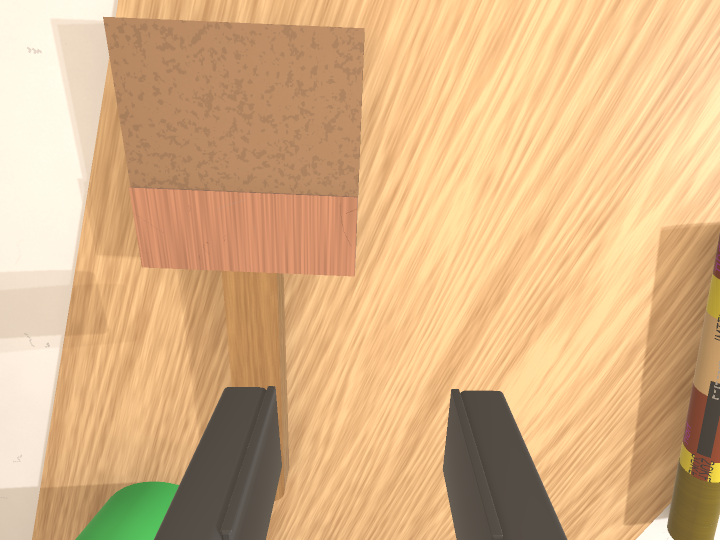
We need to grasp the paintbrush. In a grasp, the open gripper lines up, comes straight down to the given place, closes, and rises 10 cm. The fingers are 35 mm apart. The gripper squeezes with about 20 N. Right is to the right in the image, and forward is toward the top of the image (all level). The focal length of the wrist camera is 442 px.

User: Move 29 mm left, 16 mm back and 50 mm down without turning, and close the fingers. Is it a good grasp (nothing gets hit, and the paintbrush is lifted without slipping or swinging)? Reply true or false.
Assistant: false

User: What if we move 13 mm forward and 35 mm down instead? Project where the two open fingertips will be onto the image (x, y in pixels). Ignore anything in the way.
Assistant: (299, 296) and (428, 298)
